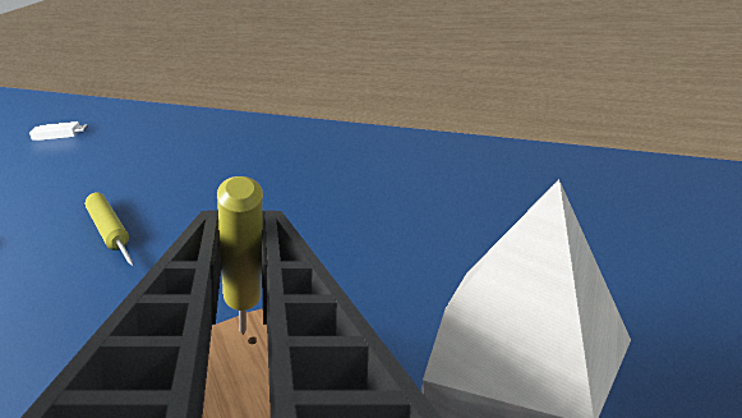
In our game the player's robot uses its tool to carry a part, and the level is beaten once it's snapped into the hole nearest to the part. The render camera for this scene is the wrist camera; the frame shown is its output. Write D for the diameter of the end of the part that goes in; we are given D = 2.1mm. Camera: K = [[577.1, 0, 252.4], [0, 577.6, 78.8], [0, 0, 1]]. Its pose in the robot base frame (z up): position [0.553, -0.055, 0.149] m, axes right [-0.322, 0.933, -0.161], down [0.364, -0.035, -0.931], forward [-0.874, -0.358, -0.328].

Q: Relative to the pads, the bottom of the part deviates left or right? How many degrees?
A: 0°
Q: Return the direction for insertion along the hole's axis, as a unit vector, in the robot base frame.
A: [0.00, 0.00, -1.00]
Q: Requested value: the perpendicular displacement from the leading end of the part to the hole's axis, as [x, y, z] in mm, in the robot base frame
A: [-2.8, 1.4, 0.0]
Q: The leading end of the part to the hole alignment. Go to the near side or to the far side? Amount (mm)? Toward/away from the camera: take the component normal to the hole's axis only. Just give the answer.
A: Far side, 1.8 mm
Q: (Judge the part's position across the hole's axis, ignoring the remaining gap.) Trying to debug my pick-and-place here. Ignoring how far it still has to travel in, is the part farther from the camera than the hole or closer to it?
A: Closer
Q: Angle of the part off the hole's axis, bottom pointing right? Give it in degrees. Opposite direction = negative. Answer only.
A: -5
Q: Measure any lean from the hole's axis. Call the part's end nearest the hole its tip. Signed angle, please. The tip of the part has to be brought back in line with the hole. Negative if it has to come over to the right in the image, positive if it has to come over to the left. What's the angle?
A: -5°
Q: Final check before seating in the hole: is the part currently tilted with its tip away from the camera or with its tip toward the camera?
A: It is tilted with its tip 21° away from the camera.
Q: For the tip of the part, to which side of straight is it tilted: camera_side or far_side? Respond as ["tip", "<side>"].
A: ["tip", "far_side"]
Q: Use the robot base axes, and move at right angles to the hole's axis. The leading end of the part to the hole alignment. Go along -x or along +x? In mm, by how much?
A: -x, 2.8 mm
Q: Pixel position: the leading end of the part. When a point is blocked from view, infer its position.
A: [243, 334]
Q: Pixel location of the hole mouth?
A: [252, 340]
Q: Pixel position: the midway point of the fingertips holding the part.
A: [241, 236]
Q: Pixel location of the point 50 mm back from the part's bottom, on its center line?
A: [240, 234]
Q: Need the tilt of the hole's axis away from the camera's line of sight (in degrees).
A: 47°
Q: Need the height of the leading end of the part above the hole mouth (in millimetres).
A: 4.7 mm
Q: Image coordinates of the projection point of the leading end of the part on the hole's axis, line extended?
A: [250, 328]
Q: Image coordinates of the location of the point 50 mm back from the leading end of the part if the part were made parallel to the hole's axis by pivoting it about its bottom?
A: [212, 191]
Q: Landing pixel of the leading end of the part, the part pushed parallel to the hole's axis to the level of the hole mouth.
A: [245, 346]
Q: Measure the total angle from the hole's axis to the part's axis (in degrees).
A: 22°
